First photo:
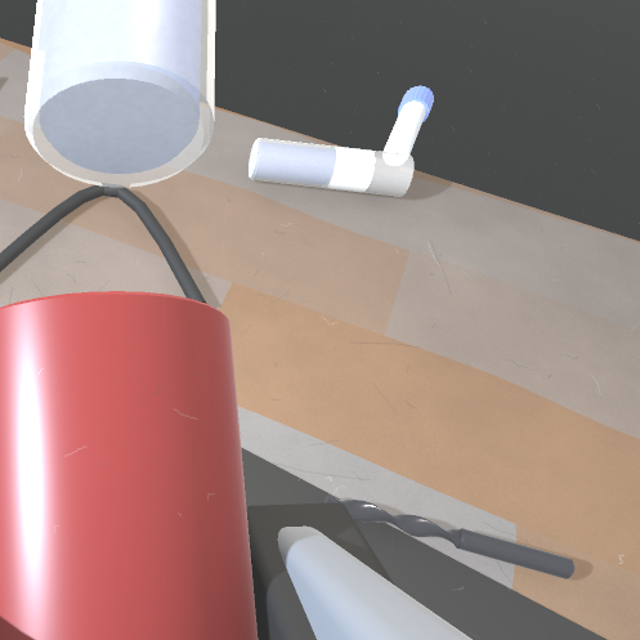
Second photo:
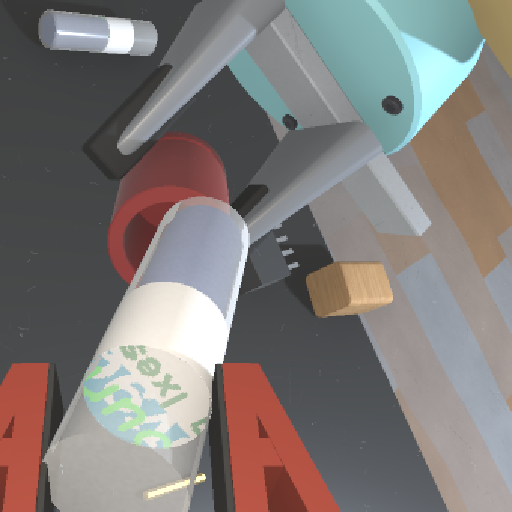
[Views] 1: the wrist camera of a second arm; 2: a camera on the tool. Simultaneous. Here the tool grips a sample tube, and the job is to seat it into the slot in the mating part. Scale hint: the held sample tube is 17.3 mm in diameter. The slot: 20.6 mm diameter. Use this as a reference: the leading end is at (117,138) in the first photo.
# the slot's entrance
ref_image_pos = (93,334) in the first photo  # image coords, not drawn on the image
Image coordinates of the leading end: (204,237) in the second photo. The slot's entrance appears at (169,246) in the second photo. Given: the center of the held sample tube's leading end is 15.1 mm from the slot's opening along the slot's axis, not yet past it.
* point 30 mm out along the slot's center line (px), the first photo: (80,72)
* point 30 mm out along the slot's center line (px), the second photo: (164,322)
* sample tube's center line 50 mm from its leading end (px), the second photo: (142,408)
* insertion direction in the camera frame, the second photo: [0.08, -0.57, 0.82]
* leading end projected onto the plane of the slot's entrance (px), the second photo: (203,204)
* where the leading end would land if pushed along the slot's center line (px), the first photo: (126,296)

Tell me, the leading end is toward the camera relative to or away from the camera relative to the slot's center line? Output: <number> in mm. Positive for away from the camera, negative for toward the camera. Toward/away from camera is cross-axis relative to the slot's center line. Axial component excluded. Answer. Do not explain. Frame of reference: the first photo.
-11.5

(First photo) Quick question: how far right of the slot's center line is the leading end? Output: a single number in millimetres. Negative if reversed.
3.3

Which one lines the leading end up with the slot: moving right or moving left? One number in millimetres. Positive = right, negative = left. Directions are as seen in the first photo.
-3.3

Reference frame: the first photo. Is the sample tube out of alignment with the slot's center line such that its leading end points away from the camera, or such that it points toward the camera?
toward

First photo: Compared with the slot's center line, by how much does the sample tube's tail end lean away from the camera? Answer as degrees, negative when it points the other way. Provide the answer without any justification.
8

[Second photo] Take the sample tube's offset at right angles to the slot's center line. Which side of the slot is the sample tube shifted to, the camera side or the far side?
The camera side, 9.8 mm.

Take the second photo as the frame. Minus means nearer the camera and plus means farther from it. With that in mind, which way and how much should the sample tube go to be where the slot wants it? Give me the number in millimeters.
+9.8 mm

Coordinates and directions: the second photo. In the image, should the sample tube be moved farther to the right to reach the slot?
No
